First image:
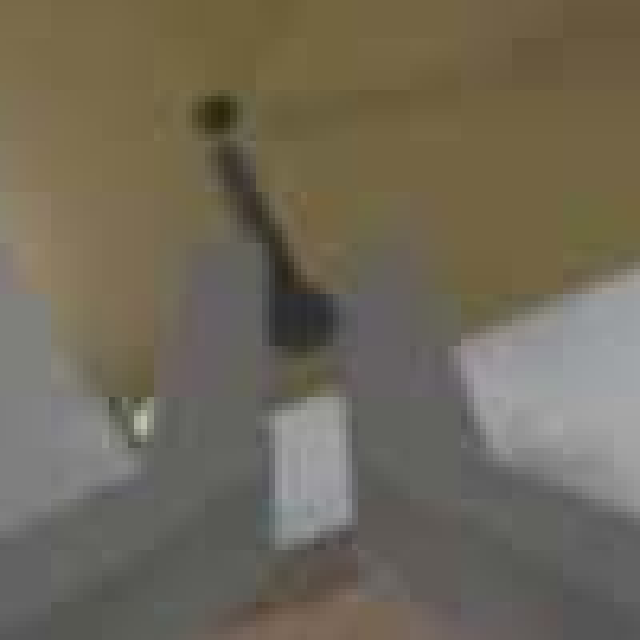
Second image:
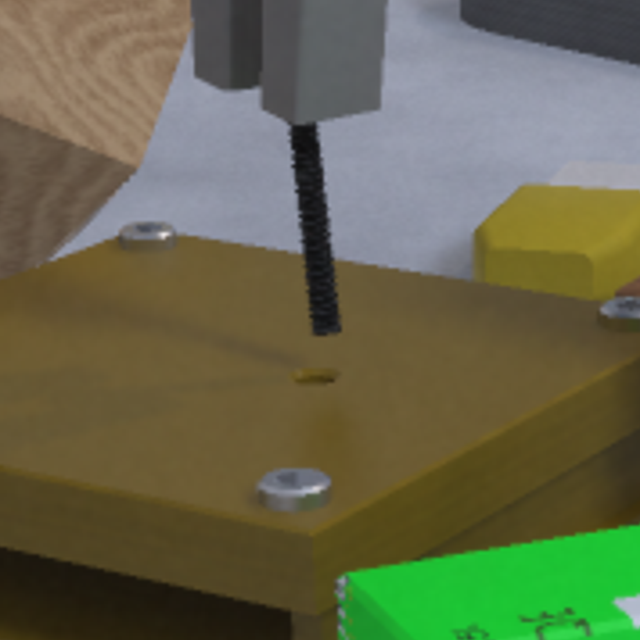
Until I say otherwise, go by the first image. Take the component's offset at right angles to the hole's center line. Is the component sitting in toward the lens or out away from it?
out
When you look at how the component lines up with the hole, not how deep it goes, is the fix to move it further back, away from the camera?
No
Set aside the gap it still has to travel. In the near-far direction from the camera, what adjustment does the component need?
Move it nearer the camera.
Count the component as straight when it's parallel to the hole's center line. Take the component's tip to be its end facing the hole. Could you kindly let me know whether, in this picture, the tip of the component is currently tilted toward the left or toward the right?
The tip is tilted toward the left.
